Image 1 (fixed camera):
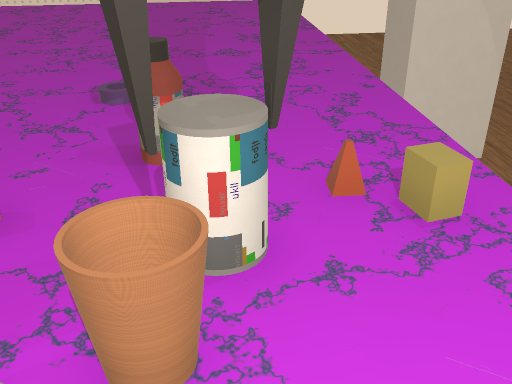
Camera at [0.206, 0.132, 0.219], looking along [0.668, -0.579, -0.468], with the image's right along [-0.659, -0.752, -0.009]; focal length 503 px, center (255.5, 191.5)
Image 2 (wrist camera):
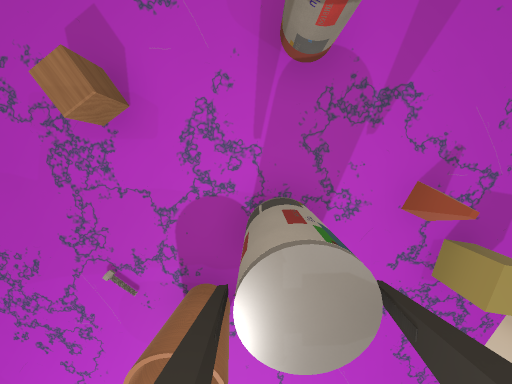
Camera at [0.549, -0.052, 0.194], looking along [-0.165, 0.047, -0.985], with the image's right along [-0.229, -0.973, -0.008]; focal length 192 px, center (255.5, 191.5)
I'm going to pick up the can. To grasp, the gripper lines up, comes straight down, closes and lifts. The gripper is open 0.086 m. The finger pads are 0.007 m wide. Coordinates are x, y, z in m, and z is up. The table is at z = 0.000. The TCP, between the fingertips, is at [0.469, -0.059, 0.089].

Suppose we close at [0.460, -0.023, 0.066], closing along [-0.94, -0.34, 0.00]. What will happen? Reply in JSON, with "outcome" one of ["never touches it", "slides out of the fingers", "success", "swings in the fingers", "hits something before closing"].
{"outcome": "slides out of the fingers"}
